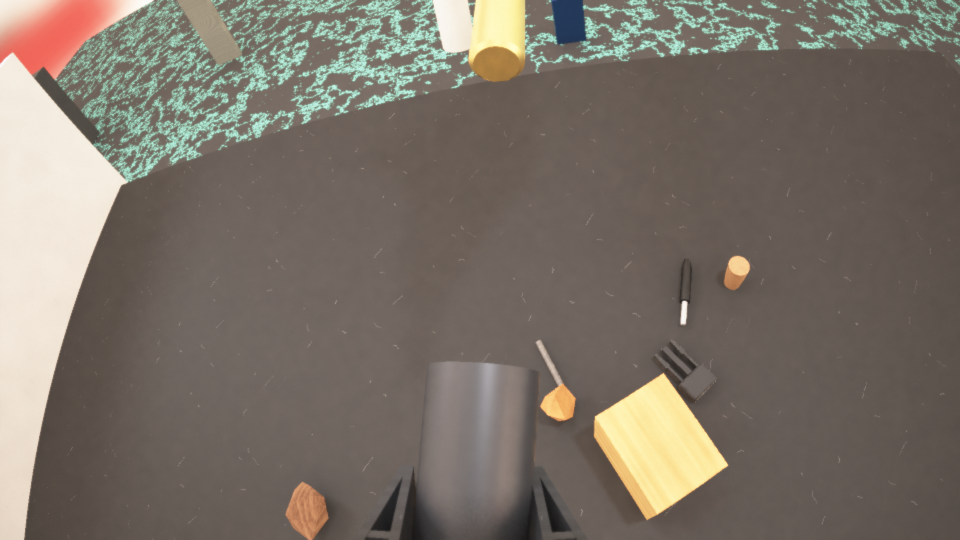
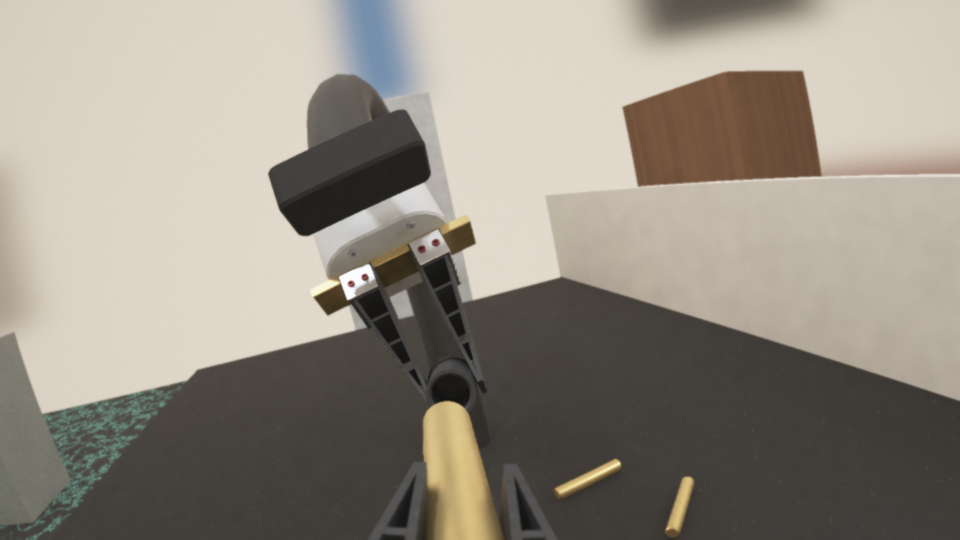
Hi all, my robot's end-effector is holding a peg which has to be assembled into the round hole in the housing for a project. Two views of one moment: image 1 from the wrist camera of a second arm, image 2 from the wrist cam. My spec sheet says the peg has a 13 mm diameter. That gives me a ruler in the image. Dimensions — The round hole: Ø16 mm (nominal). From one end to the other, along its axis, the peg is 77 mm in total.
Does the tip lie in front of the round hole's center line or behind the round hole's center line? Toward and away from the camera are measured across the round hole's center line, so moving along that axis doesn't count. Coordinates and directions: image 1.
in front
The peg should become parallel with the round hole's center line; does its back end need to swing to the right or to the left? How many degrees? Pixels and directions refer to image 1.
1° right
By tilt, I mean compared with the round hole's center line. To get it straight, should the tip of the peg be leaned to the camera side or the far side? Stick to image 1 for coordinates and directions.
Lean it 9° to the far side.
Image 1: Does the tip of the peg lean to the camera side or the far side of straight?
It leans to the camera side, by 9°.
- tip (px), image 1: (496,64)
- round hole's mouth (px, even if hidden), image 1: (483,370)
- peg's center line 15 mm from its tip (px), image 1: (498,27)
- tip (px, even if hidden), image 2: (446,422)
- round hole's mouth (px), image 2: (450,394)
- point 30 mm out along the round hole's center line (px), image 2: (449,409)
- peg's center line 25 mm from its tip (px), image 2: (452,460)
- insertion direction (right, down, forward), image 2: [-0.03, 0.06, 1.00]
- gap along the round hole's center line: 68 mm
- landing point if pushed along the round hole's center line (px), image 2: (451,384)
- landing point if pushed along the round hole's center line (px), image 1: (472,367)
